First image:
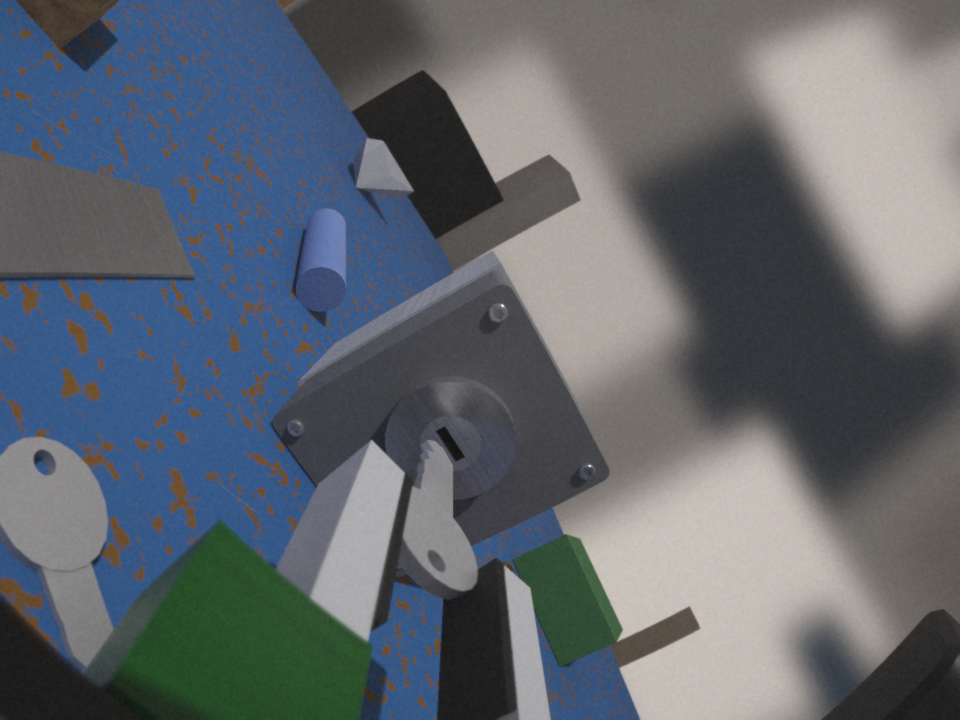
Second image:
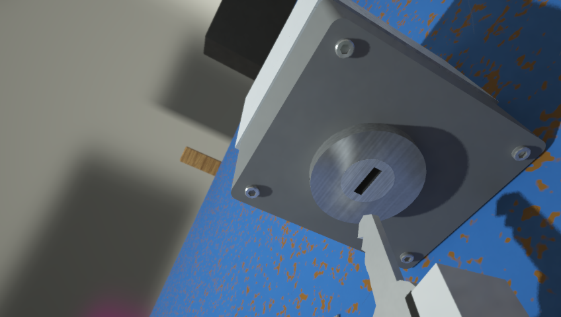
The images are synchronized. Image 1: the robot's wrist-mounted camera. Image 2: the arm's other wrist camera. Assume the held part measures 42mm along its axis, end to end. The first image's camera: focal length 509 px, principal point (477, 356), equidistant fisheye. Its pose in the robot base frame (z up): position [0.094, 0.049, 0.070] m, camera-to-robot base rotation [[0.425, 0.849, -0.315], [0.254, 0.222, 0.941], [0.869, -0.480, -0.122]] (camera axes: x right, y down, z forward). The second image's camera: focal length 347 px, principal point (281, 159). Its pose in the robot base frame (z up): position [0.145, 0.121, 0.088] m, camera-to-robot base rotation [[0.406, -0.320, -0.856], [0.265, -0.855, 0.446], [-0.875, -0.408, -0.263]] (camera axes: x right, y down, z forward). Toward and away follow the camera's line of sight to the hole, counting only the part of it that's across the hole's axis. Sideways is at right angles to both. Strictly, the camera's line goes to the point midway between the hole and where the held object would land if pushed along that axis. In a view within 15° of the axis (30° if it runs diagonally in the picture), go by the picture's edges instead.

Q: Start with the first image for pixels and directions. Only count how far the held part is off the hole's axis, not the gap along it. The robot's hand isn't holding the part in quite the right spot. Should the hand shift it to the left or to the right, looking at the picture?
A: It should shift it to the right.

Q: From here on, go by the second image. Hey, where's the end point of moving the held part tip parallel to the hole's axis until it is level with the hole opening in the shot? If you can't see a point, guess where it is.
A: (357, 194)

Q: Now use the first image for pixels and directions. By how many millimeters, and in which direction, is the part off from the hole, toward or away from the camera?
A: 4 mm toward the camera

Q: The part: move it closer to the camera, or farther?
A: Farther

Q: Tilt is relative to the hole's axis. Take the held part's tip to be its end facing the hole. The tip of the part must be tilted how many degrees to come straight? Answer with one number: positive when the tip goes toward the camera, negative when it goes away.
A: -1.8°

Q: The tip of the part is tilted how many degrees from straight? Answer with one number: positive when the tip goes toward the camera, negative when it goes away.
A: +1.8°

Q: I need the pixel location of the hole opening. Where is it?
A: (450, 444)

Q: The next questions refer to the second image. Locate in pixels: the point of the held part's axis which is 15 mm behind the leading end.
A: (380, 265)

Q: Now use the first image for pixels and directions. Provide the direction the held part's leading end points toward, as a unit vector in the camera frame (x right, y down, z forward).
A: [-0.04, -0.31, 0.95]

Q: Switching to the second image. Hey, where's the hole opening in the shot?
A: (367, 181)

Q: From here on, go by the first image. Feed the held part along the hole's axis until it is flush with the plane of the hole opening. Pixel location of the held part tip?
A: (438, 427)

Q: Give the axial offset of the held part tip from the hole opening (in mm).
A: 11

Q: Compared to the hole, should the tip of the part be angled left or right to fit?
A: Right.

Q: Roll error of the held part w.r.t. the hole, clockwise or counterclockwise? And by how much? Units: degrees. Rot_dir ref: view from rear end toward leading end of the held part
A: 10.8 deg counterclockwise

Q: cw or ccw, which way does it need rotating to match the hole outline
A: cw

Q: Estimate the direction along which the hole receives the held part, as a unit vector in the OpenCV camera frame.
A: [-0.02, -0.28, 0.96]

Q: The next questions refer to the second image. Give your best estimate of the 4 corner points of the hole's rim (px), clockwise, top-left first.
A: (374, 166), (382, 170), (361, 195), (353, 191)

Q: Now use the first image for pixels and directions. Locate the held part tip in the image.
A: (436, 447)

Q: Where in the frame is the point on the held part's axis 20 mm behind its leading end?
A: (433, 499)

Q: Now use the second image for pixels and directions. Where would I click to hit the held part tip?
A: (364, 220)

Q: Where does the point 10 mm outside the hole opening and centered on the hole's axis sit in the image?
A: (375, 205)
